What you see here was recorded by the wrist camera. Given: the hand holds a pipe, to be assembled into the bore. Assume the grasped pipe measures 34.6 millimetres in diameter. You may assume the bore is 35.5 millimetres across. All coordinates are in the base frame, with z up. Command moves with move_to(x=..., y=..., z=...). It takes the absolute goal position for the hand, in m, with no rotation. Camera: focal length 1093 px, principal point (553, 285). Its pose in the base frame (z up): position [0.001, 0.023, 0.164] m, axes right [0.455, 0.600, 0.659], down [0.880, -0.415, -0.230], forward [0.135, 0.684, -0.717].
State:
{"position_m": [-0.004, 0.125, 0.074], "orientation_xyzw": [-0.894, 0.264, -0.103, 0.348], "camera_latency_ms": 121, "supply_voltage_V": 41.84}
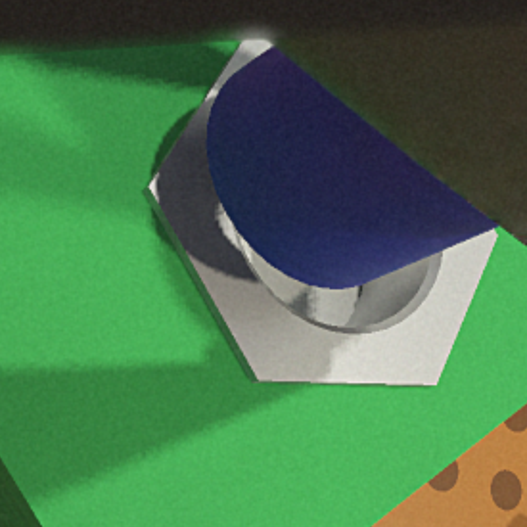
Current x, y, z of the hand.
[-0.004, 0.125, 0.074]

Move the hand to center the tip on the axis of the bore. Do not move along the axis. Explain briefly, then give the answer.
Now at [-0.004, 0.125, 0.074]
Move by [0.007, 0.009, 0.000]
x: -0.004 + 0.007 = 0.003
y: 0.125 + 0.009 = 0.134
z: 0.074 + 0.000 = 0.074
Final answer: move_to(x=0.003, y=0.134, z=0.074)
